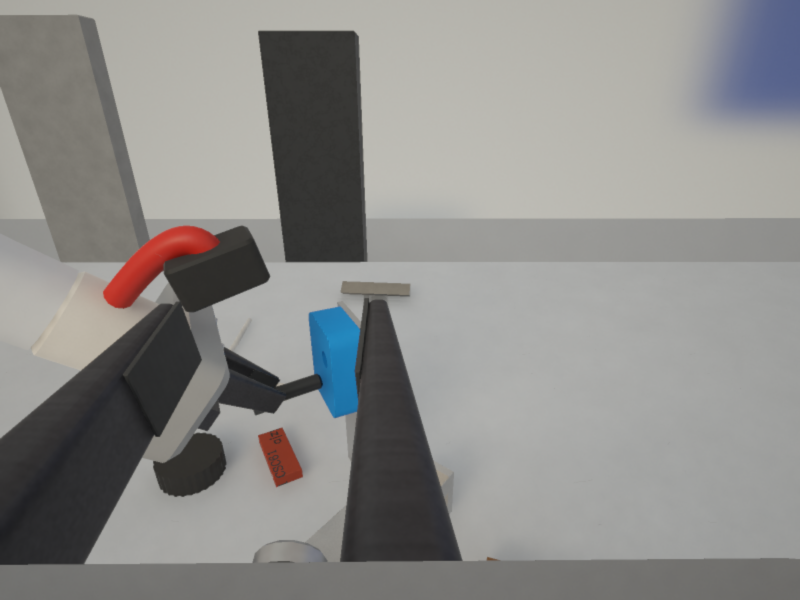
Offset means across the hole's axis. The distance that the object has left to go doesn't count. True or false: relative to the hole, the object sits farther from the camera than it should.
True
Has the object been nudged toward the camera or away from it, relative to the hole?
Away from it
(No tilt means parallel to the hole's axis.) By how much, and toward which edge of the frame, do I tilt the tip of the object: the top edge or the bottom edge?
4° toward the bottom edge
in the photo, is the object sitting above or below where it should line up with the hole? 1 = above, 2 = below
2
